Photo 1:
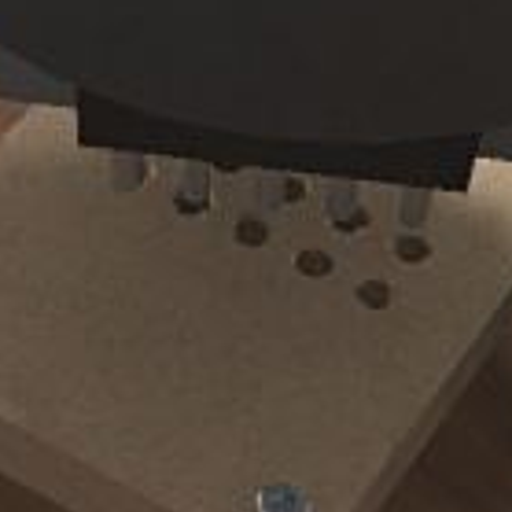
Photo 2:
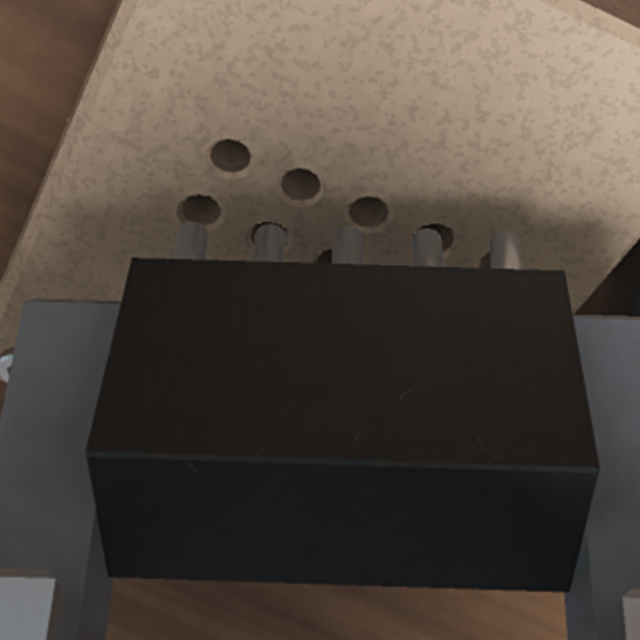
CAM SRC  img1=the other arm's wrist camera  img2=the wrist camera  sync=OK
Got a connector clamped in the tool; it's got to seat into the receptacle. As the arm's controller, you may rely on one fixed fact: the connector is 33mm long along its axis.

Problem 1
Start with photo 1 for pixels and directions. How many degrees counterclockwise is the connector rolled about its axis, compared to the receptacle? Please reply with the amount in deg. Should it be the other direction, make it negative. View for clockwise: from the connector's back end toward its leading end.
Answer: +25
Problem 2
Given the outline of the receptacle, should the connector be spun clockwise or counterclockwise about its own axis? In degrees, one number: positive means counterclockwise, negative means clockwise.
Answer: -25
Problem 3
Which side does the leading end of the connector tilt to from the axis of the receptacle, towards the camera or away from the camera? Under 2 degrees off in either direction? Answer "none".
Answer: none
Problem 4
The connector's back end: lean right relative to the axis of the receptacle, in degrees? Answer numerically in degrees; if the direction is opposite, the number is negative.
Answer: 0
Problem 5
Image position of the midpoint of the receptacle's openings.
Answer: (270,207)
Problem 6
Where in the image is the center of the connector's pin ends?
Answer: (271,174)
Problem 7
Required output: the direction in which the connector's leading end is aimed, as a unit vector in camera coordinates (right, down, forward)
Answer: [-0.04, 0.50, 0.87]
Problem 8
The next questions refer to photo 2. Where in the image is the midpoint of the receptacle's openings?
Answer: (351,240)
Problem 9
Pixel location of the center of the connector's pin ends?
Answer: (347,267)
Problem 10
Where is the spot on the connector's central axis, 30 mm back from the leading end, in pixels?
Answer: (340,498)
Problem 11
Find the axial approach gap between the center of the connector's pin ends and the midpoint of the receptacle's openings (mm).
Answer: 4.7 mm
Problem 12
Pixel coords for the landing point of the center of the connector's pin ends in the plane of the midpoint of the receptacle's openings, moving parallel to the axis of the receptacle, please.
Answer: (348,238)
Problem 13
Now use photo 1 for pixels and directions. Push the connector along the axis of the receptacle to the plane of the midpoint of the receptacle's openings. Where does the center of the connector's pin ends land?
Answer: (267,205)
